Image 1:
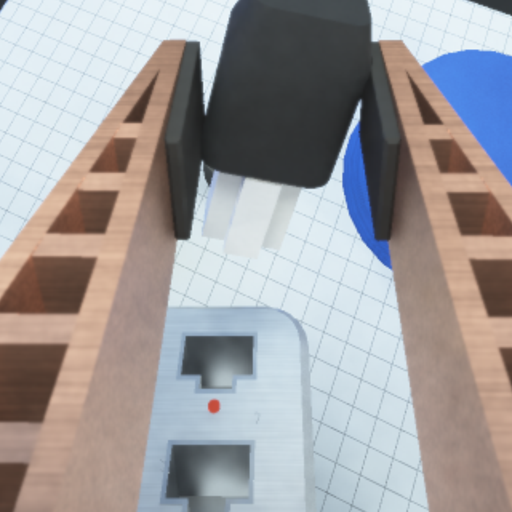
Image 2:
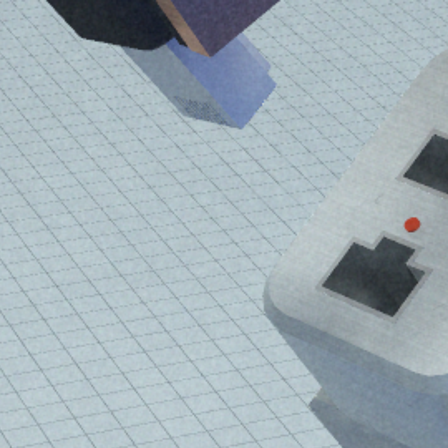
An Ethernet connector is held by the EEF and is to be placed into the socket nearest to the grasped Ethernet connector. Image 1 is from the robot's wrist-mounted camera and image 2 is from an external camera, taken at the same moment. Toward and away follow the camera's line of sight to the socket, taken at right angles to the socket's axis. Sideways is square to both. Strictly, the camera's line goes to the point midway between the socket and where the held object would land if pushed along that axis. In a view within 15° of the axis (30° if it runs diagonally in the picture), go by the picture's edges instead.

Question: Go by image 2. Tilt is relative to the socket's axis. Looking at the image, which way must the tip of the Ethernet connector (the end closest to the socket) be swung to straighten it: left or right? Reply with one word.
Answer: left
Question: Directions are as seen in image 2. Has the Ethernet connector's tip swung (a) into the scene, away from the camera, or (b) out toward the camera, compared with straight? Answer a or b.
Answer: b
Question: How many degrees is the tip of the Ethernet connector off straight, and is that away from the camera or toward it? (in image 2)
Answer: 13°, toward the camera
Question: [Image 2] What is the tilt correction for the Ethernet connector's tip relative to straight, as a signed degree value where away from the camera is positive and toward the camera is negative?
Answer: +13°
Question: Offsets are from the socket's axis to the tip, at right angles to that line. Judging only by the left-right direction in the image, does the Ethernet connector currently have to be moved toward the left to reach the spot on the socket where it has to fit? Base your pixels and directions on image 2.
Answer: No
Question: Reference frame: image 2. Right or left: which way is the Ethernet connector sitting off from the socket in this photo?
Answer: left
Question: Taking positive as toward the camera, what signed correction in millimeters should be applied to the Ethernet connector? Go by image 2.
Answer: +4.8 mm
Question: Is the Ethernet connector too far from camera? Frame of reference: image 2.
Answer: Yes
